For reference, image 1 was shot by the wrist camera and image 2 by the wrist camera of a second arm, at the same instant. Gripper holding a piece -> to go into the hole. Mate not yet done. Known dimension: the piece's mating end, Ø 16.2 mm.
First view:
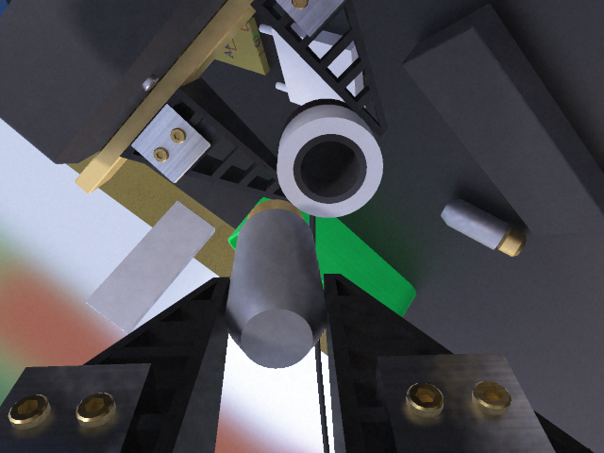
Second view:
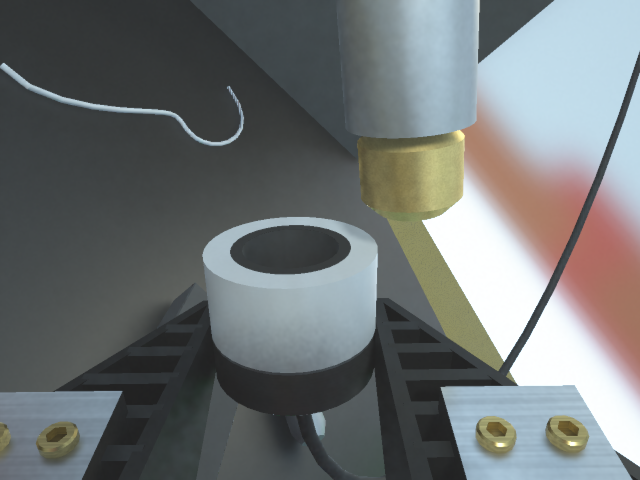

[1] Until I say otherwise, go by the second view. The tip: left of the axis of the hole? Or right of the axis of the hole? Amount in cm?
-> 2.02 cm right

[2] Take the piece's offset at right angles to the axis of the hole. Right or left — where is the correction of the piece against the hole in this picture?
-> Left

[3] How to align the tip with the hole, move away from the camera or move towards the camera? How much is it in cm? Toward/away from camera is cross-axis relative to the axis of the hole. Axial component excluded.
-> 0.06 cm away

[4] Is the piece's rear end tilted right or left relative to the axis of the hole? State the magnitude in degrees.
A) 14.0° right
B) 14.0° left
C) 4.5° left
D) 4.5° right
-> C

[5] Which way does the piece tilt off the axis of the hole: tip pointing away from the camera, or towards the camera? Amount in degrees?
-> 1.4° away
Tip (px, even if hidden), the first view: x=275, y=223
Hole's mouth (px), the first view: x=330, y=169
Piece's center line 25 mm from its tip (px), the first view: x=276, y=264
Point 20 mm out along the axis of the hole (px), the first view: x=335, y=198
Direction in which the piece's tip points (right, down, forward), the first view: [-0.06, -0.38, 0.92]
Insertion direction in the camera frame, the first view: [-0.01, -0.45, 0.89]
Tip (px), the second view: x=411, y=208
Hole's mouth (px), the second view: x=290, y=247
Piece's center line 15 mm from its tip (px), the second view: x=409, y=115
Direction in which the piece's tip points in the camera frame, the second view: [0.10, 0.91, 0.41]
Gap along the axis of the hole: 0.74 cm
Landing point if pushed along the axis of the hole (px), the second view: x=409, y=249
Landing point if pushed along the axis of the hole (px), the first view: x=276, y=212

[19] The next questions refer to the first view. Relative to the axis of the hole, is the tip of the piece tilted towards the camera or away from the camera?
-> Away

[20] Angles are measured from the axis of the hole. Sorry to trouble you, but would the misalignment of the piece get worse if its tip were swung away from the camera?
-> Yes
